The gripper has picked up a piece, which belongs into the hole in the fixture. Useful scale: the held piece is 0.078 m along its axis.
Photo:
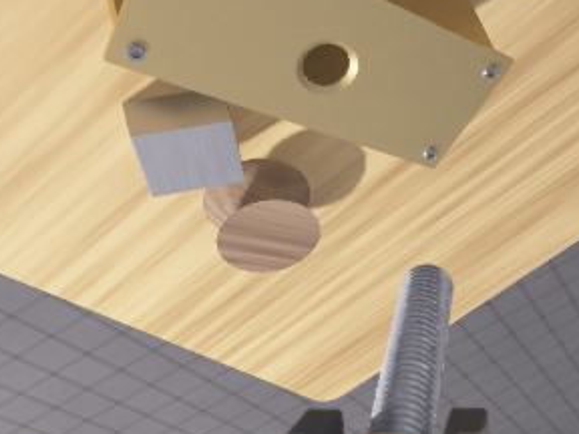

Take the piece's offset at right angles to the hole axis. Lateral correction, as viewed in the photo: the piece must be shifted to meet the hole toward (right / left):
Left
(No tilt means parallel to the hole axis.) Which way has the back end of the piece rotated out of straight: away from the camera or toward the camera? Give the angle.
Toward the camera, 30.3°
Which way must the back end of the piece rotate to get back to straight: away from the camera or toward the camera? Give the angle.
Away from the camera, 30.3°
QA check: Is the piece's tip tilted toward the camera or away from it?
The tip is tilted 30.3° away from the camera.
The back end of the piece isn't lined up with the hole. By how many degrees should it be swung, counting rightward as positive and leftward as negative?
+15.0°
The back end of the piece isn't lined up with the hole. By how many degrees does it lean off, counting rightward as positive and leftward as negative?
-15.0°
